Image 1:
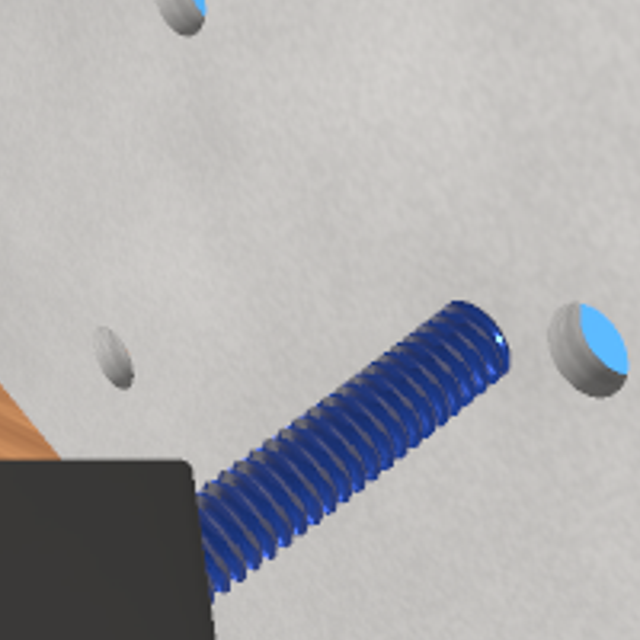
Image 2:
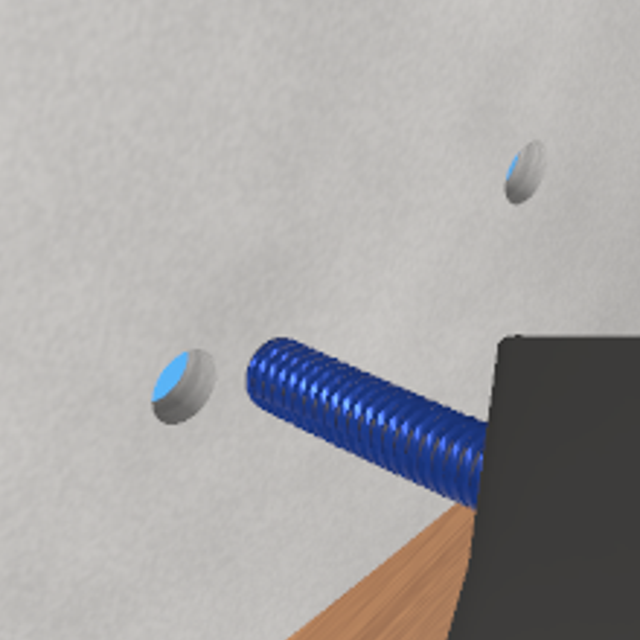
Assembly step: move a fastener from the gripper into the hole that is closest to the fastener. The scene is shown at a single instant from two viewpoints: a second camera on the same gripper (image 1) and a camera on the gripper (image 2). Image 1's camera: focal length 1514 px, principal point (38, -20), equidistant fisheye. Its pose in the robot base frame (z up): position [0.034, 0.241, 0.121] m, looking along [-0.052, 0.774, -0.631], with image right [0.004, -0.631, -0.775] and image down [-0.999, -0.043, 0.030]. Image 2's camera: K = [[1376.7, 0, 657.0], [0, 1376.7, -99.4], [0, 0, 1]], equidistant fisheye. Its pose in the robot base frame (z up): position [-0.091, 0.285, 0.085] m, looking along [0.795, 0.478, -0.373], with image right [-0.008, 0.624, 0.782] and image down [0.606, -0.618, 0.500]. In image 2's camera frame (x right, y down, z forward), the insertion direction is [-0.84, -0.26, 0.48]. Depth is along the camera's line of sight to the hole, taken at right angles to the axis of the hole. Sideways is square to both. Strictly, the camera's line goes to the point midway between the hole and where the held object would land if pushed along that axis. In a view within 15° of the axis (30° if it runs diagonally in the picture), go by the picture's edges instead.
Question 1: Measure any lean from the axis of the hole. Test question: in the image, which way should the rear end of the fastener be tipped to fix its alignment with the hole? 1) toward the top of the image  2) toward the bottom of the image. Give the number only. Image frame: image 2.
2
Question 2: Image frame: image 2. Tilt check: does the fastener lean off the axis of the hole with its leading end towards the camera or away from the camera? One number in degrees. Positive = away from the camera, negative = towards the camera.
+11
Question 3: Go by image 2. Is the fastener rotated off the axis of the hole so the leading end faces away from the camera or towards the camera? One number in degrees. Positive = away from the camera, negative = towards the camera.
+11
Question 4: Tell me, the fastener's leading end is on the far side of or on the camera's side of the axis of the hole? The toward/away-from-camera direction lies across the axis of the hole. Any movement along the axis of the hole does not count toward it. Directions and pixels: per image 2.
far side
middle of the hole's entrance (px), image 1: (587, 350)
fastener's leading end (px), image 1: (479, 337)
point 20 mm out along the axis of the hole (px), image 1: (358, 497)
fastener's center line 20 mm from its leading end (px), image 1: (234, 524)
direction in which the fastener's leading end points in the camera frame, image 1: [0.81, -0.43, 0.39]
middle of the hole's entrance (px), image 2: (184, 387)
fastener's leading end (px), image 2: (273, 372)
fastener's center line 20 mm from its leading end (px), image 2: (469, 461)
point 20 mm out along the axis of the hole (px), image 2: (380, 520)
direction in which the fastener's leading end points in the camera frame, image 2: [-0.82, -0.07, 0.57]
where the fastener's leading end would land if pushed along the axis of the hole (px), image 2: (234, 346)
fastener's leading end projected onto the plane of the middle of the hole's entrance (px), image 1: (524, 310)
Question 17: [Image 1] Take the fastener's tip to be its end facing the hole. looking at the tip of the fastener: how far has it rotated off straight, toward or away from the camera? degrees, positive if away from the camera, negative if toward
-10°
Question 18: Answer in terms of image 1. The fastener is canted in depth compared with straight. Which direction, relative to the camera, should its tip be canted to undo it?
Away from the camera
